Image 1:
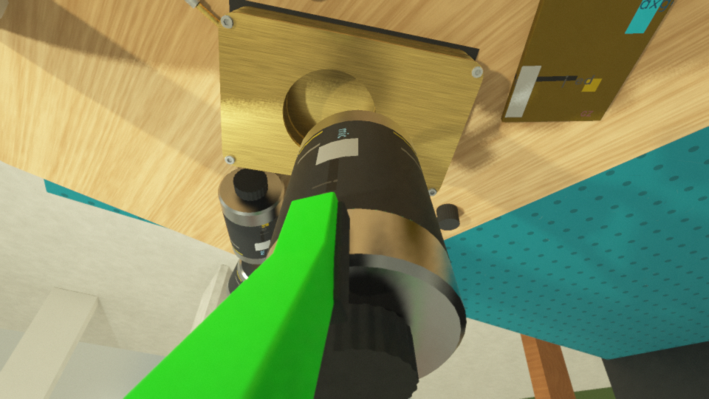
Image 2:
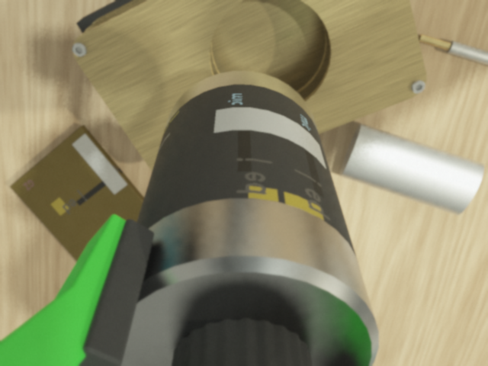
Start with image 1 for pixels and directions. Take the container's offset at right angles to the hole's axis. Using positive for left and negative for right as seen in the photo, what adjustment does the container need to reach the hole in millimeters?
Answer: +18 mm
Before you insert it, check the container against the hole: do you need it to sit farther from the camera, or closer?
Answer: Farther
